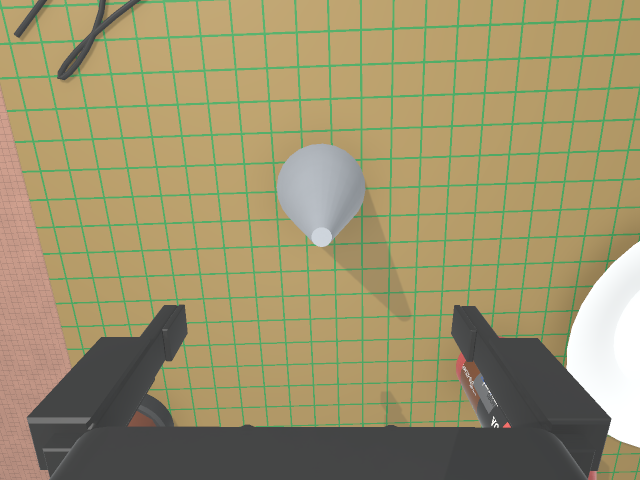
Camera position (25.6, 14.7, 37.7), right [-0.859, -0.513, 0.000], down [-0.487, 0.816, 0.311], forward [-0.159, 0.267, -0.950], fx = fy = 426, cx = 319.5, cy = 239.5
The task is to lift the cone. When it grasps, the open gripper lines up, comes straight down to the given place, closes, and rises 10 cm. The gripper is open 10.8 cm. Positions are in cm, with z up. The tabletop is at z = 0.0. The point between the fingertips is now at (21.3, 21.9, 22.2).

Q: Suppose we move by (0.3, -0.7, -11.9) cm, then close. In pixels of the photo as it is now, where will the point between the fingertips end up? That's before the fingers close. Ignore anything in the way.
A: (321, 222)

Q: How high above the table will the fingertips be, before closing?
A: 10.3 cm

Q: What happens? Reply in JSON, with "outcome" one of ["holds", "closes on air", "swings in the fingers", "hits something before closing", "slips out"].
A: {"outcome": "holds"}

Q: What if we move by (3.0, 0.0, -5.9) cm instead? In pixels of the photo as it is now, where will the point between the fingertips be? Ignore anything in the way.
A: (270, 238)

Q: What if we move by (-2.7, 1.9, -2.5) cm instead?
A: (346, 349)
